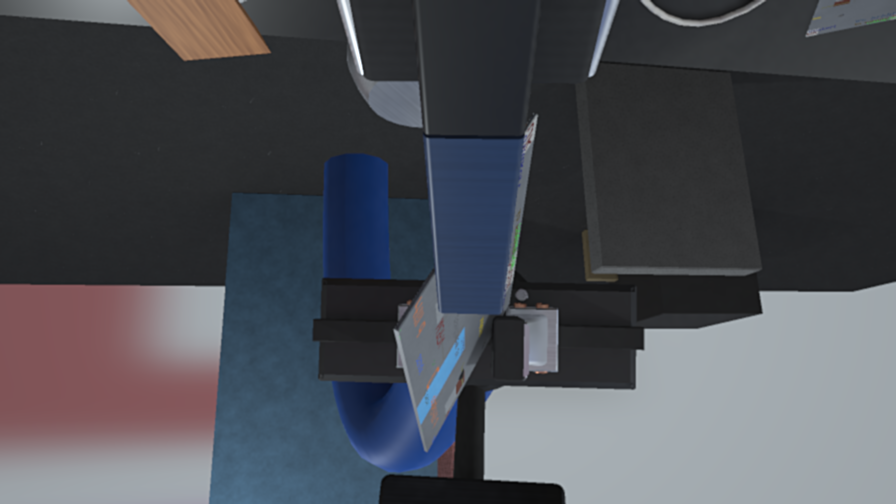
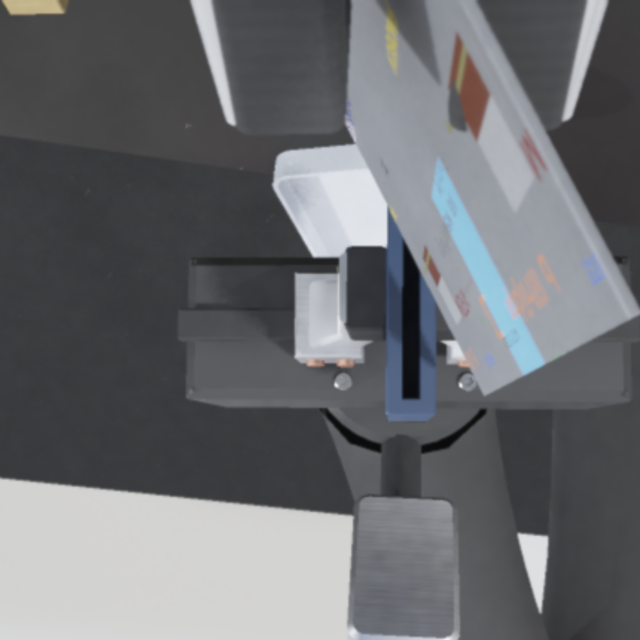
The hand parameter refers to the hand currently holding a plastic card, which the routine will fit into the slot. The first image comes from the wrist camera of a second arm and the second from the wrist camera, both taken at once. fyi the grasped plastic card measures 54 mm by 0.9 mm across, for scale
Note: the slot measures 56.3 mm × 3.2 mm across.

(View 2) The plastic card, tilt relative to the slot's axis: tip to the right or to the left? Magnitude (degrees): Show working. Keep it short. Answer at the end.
Tip at (411, 246)
50 mm back along its center line: (419, 138)
If it were straight, that would be at (419, 138)
The difference has a component of 0.0 px to the right
At about 9.54 px/mm, that's 0.0 / 9.54 = 0.0 mm
Its rear end leans asin(0.0 / 50) = 0° that way
=> 0°
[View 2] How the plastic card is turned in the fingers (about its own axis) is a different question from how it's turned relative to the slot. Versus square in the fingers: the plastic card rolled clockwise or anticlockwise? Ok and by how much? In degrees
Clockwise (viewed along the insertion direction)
27° anticlockwise
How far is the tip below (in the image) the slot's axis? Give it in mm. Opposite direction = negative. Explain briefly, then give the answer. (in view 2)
Tip at (411, 246), slot at (411, 241)
Gap along the axis ≈ 12.5 mm
Pushed straight in, it lands at (409, 262)
Its miss has a component of 21.3 px toward the bottom of the picture
Scale that way ≈ 5.55 px/mm
Offset = 21.3 / 5.55 = 3.8 mm
=> 3.8
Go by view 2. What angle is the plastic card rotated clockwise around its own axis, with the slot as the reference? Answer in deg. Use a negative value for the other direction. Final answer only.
-27
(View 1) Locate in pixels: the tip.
(473, 209)
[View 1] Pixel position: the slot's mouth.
(473, 146)
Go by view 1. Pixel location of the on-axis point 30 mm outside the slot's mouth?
(471, 242)
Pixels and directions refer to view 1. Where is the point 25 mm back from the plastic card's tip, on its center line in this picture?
(472, 276)
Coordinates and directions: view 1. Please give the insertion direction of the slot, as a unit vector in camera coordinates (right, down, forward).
[-0.02, -0.52, -0.86]
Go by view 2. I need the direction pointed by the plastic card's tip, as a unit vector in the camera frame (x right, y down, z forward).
[0.06, 0.07, 1.00]
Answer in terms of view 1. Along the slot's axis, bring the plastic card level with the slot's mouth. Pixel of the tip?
(474, 164)
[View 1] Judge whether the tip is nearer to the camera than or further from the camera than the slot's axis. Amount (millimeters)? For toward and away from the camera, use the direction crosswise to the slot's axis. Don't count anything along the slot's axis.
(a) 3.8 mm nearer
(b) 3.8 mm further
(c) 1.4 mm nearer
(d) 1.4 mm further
a
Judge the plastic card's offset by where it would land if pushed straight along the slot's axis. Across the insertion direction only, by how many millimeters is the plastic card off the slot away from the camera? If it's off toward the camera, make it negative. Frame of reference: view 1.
-3.8 mm
